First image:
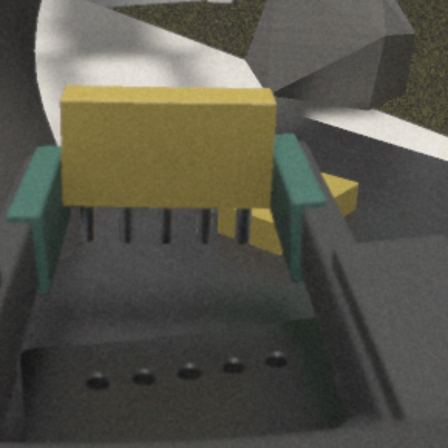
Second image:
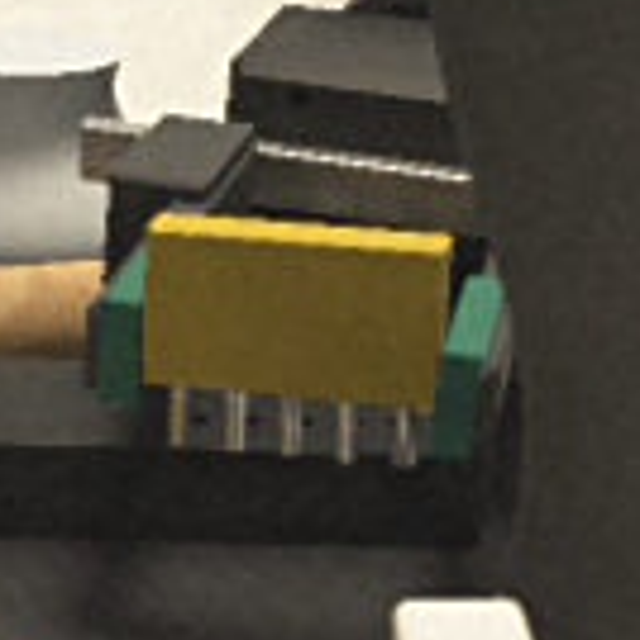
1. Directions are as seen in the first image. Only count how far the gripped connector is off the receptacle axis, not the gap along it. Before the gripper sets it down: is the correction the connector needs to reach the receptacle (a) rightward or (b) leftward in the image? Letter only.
a

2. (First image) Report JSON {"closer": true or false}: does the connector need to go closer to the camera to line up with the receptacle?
{"closer": true}

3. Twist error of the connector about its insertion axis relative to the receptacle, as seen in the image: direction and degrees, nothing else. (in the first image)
clockwise 12°

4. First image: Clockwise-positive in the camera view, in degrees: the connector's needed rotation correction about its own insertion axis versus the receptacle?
-12°

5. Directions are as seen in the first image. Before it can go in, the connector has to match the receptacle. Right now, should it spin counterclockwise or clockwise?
counterclockwise

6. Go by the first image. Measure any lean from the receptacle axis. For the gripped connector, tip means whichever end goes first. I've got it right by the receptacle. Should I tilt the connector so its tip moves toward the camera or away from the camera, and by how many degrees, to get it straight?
Tip toward the camera, 3°

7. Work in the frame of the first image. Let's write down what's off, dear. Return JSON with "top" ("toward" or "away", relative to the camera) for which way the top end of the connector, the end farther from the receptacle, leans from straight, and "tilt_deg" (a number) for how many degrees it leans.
{"top": "toward", "tilt_deg": 3}
